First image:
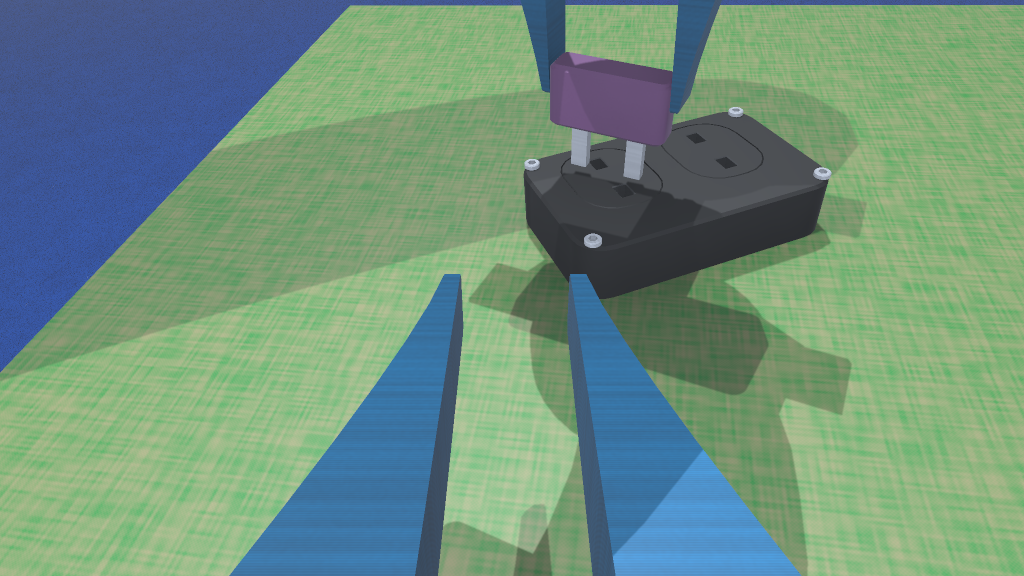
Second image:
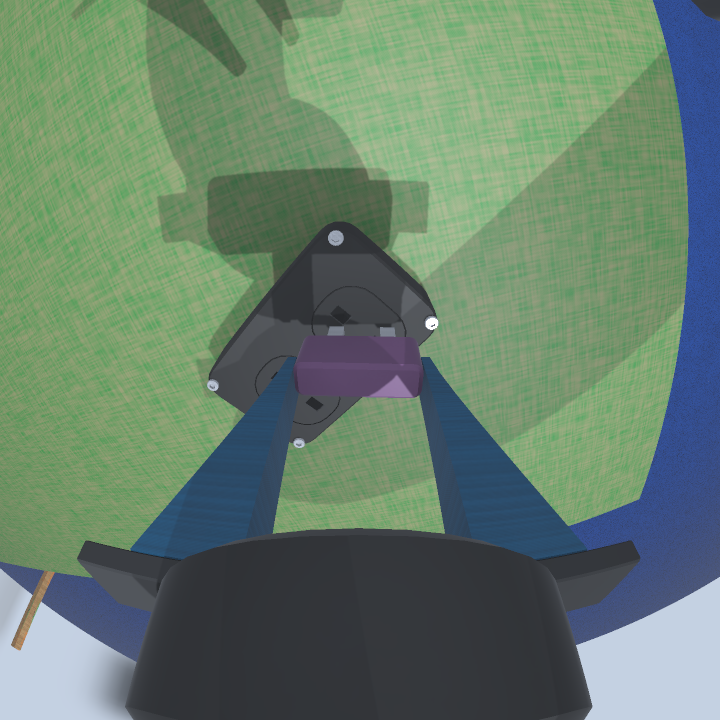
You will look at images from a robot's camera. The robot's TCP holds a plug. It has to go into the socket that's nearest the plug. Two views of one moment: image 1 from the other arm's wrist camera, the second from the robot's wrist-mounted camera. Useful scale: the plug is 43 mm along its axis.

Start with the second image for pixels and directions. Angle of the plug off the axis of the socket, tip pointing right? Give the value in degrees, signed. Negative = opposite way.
2.4
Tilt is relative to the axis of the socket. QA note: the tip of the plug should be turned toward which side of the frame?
Left
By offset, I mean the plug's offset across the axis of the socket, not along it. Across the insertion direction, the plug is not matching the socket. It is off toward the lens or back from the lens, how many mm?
Toward the lens, 1.7 mm.
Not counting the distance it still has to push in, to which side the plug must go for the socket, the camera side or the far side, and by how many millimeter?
To the far side, 1.7 mm.
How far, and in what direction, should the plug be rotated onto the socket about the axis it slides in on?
42.2 degrees clockwise
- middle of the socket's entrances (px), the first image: (610, 176)
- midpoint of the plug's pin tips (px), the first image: (606, 170)
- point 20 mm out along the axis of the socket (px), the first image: (612, 131)
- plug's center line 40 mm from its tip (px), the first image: (613, 74)
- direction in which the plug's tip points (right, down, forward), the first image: [0.03, 0.73, 0.69]
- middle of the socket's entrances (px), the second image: (359, 330)
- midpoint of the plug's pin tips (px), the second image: (362, 330)
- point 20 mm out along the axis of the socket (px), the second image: (359, 352)
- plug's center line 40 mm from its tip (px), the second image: (358, 379)
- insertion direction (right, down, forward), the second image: [0.00, -0.52, 0.86]
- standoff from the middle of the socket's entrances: 3.6 mm
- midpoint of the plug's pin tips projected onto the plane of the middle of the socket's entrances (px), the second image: (362, 326)
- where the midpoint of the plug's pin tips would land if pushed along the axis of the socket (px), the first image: (605, 178)
